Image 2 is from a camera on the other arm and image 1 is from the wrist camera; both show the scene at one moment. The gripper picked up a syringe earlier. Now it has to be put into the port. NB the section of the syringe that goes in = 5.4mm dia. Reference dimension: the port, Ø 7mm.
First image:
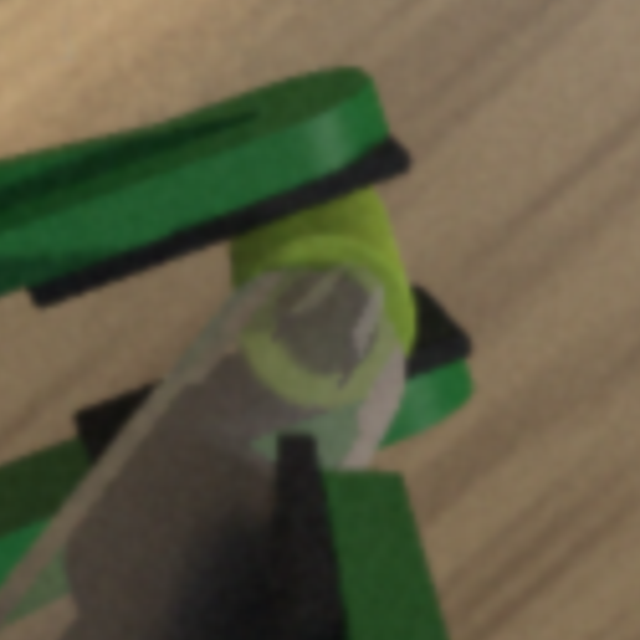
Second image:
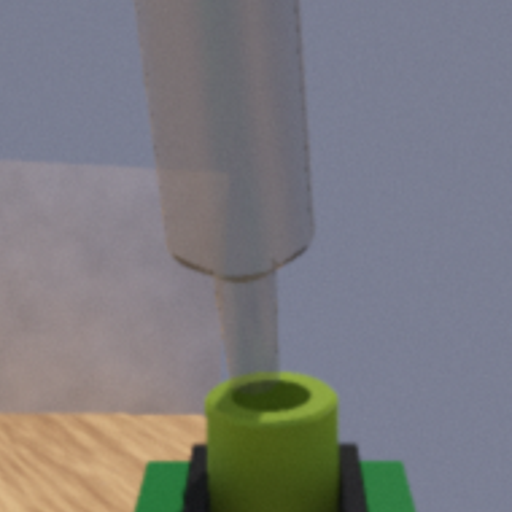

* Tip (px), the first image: x=350, y=295
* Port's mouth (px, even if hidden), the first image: x=325, y=324
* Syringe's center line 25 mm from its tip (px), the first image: x=268, y=420
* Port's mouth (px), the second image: x=271, y=395
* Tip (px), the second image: x=254, y=379
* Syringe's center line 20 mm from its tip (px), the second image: x=235, y=180
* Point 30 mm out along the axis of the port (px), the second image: x=262, y=47
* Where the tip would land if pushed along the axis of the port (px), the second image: x=254, y=386
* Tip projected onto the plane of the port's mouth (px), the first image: x=350, y=293

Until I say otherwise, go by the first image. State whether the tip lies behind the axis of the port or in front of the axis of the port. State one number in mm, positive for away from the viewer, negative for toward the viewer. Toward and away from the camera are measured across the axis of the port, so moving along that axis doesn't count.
-1.7

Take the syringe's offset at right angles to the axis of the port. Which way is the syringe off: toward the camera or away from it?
Toward the camera, 1.7 mm.
